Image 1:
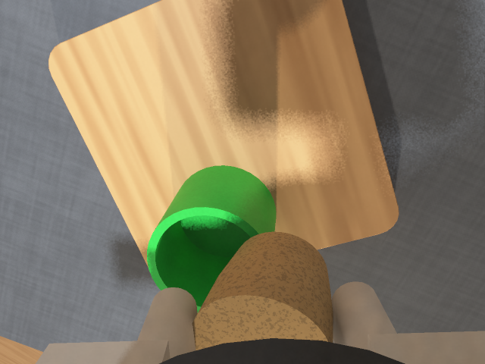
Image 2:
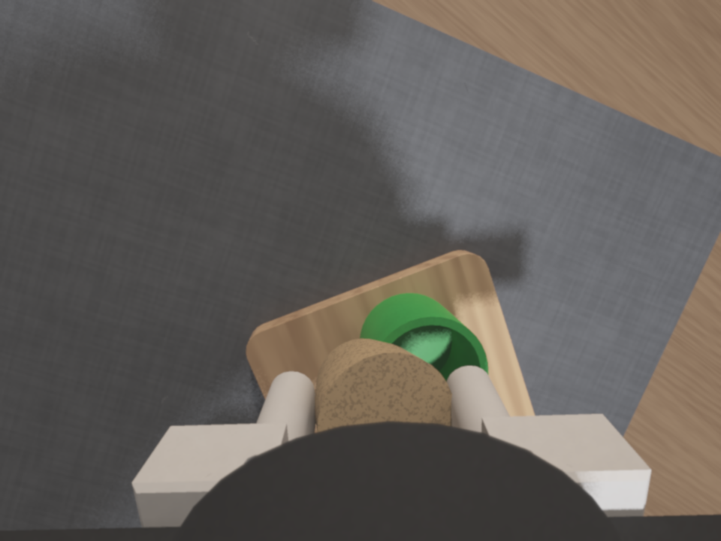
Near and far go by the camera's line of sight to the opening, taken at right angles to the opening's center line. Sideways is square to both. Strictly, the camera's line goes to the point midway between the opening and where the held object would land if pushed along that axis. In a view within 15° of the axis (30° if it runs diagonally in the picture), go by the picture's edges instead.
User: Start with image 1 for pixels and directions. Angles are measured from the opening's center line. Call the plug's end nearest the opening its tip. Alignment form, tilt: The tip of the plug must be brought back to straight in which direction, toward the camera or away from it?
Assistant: The tip must be brought back 6.4° away from the camera.
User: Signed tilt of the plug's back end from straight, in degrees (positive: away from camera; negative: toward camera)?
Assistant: +6.4°
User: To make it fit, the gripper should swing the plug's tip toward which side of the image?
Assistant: Left
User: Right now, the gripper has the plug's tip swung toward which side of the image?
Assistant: Right
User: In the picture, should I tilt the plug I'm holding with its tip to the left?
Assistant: Yes
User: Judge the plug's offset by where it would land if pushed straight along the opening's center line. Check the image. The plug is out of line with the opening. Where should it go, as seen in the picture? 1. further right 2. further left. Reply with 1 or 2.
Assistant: 2
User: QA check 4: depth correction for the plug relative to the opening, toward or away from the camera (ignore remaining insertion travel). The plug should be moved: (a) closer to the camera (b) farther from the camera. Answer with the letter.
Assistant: b
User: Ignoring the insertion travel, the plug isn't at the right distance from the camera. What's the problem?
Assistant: It's too close to the camera.
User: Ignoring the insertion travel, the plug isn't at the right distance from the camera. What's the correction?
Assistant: Move it farther from the camera.
